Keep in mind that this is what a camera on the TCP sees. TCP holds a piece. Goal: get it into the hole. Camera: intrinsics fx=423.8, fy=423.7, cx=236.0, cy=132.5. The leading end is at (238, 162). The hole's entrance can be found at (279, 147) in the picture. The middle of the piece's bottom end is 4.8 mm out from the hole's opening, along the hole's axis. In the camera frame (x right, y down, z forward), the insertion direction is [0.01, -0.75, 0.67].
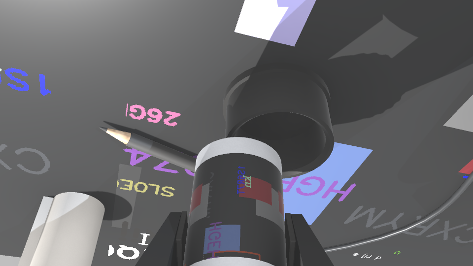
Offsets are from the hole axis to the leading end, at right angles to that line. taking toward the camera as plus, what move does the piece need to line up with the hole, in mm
+5.6 mm
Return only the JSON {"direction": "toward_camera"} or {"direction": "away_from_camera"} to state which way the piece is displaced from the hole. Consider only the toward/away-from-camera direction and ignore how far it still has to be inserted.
{"direction": "away_from_camera"}
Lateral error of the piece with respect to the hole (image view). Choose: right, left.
Left
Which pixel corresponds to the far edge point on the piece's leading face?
(240, 185)
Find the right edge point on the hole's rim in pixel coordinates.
(325, 145)
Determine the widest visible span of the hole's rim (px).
93 px
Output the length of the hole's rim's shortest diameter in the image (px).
59 px
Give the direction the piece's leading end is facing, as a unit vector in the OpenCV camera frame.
[0.03, -0.74, 0.67]
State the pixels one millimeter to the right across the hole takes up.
2.0
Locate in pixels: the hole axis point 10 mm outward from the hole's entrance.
(280, 162)
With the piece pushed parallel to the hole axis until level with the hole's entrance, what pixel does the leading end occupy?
(238, 155)
